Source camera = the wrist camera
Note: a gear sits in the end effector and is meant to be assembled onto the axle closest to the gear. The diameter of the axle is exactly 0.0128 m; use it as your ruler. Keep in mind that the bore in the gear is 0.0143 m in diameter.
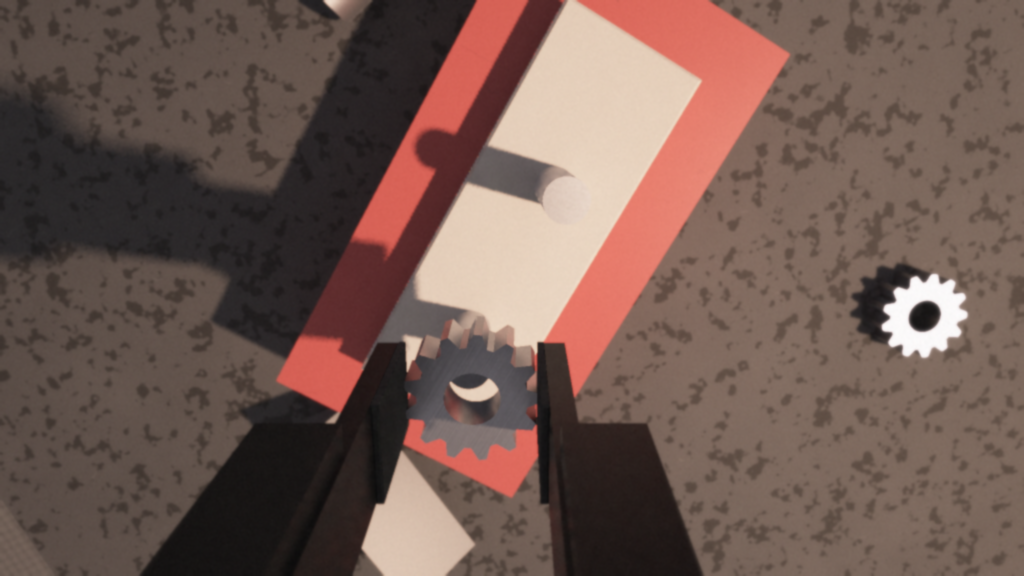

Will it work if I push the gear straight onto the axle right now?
No. Swing the gear's rear end 3° right and 5° closer to the camera, pivoting on its leading end. Move the gear 2.0 mm left. Then push it straight on.
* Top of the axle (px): [468, 367]
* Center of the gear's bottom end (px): [475, 377]
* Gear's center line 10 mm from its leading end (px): [472, 394]
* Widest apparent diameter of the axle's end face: 46 px
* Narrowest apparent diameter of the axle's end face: 43 px
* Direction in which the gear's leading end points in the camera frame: [0.01, -0.32, 0.95]
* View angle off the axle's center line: 20°

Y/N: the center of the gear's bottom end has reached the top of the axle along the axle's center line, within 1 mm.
No
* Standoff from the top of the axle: 7.8 mm
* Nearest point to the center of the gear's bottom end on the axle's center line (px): [467, 377]
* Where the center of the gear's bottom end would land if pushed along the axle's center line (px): [475, 367]
